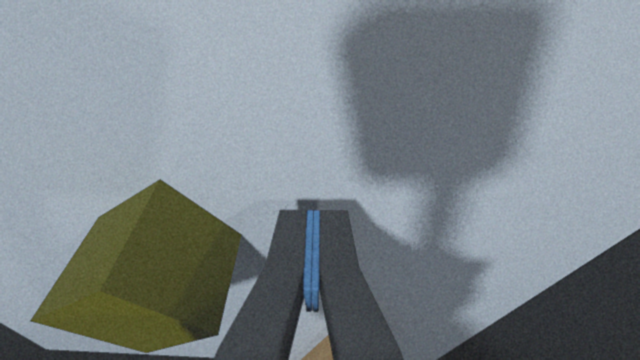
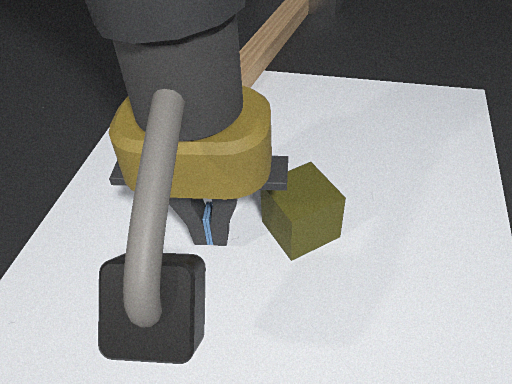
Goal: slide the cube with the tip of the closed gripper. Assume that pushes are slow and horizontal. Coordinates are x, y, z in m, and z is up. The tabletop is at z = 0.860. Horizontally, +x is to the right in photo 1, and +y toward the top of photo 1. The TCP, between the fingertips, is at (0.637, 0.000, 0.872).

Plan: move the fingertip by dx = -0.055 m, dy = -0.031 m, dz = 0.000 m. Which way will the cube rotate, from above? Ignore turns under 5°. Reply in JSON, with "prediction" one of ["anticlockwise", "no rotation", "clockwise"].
{"prediction": "clockwise"}

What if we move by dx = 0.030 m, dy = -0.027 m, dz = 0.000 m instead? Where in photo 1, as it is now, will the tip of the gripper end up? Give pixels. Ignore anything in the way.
(390, 266)

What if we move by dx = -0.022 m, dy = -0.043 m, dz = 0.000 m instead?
(265, 282)
